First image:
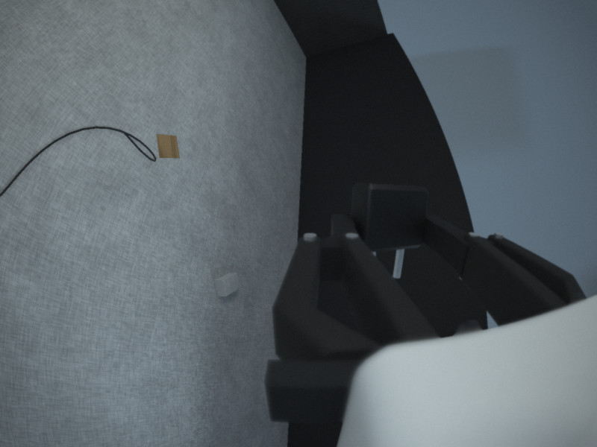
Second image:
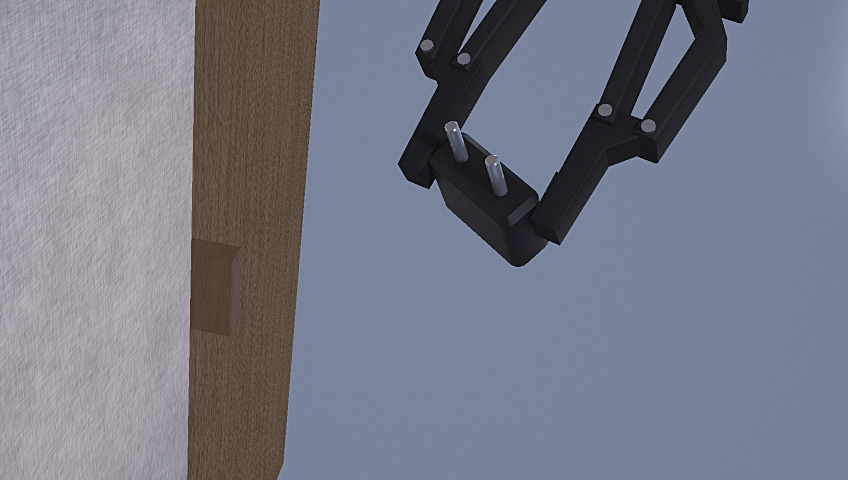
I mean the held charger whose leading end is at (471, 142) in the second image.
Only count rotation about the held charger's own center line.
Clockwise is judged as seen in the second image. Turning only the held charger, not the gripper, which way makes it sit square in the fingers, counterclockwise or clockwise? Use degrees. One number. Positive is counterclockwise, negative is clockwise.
+18
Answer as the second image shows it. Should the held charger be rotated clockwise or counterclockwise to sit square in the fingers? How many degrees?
18 degrees counterclockwise
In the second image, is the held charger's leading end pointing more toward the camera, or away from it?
toward
